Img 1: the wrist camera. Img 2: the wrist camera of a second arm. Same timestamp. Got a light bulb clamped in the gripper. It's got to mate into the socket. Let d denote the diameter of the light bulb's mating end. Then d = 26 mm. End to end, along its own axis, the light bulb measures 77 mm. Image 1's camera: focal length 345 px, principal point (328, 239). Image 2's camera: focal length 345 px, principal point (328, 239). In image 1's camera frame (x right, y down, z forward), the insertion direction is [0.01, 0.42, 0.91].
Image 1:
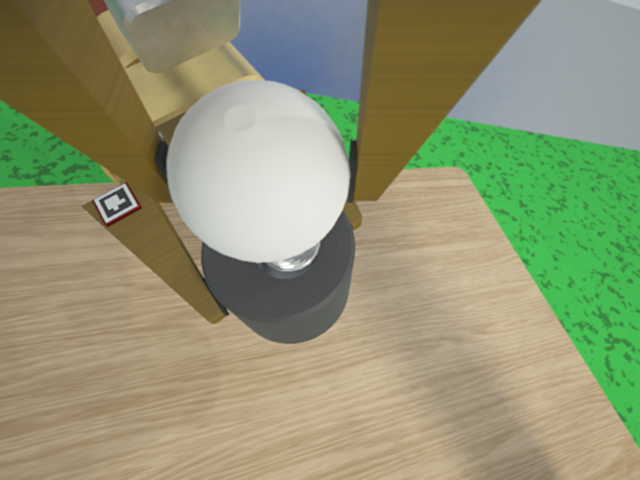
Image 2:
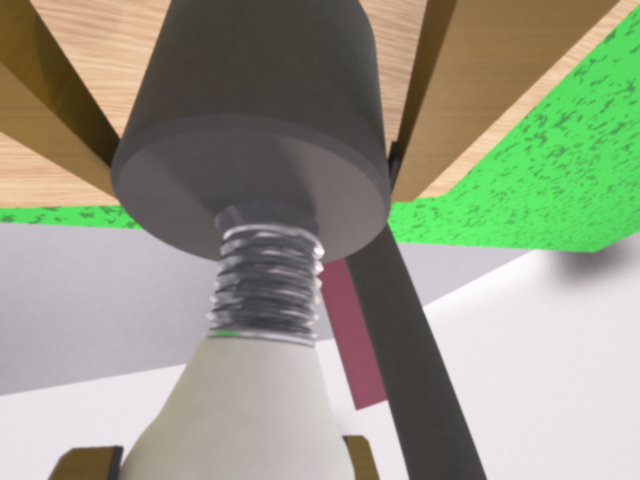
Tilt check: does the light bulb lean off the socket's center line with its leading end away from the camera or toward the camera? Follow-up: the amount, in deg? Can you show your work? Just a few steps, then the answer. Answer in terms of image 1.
If it were straight, the light bulb would be seen about 25° from end-on
It's seen about 20° from end-on
Its back end leans 25 - 20 = 5° toward the camera, so its leading end points away from the camera
Answer: 5° away
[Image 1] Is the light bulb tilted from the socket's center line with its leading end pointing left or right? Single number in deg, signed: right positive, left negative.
2
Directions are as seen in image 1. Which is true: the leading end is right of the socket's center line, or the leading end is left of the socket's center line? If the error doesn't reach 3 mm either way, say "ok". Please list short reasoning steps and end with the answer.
Leading end at (289, 242), socket at (286, 248)
Gap along the axis ≈ 3.6 mm
Pushed straight in, it lands at (290, 246)
Its miss has a component of 4.1 px right
Scale that way ≈ 2.39 px/mm
Offset = 4.1 / 2.39 = 1.7 mm
Answer: ok
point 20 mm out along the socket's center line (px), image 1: (280, 227)
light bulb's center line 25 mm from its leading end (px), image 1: (279, 219)
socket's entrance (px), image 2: (268, 229)
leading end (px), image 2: (274, 241)
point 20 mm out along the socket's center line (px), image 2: (261, 303)
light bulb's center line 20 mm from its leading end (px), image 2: (263, 319)
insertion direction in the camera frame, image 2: [0.00, -0.89, 0.45]
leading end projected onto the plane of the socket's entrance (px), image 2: (275, 229)
